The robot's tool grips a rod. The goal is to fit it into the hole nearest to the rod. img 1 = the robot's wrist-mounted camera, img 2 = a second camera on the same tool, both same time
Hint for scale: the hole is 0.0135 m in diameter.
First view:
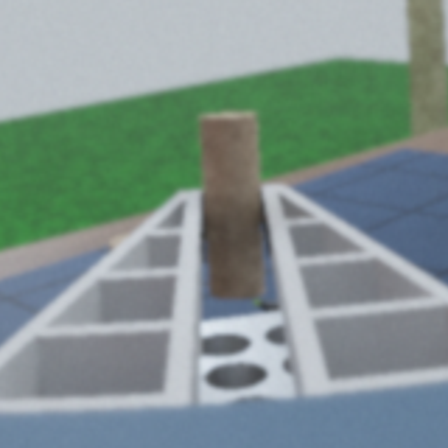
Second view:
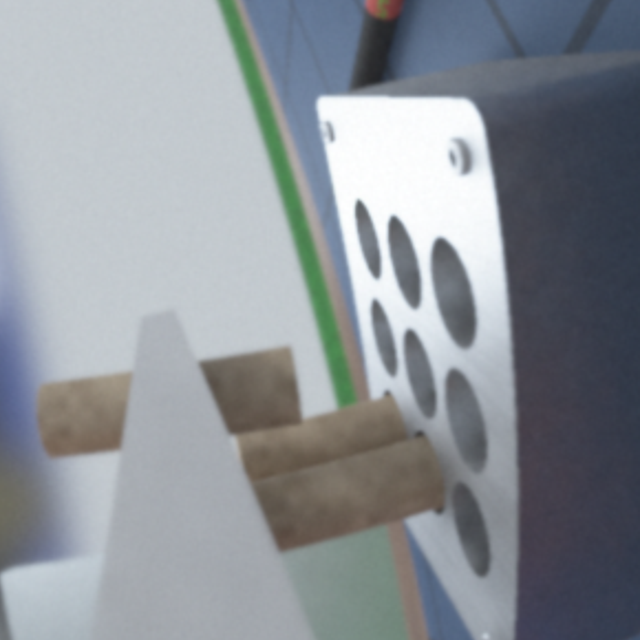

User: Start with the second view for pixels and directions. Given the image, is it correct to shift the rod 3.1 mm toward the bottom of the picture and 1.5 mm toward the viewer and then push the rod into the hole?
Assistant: Not yet. Swing the rod's tail end 5° toward the bottom of the picture and 4° toward the viewer, pivoting on its tip. Then make that move, and guide it straight in.

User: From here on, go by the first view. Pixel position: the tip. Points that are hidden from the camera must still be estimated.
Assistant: [237, 292]

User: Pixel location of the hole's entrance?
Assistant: [235, 375]

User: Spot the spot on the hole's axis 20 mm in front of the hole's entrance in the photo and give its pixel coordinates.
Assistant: [228, 286]

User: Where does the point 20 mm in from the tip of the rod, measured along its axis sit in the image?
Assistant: [232, 195]

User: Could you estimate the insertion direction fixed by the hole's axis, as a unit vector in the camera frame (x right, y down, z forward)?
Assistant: [0.08, 0.99, 0.15]

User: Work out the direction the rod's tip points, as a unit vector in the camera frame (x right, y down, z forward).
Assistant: [0.05, 1.00, 0.04]

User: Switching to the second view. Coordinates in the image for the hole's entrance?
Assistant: [419, 373]

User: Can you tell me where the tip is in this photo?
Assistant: [296, 384]

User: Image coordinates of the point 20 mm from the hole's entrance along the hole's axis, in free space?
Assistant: [283, 410]

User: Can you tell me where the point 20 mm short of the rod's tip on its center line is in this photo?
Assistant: [156, 406]

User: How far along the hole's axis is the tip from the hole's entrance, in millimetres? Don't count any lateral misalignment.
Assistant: 17.3 mm

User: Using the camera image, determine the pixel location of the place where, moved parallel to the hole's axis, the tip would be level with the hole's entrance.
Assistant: [411, 353]

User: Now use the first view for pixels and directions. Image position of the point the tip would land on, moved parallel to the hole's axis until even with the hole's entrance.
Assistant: [243, 368]
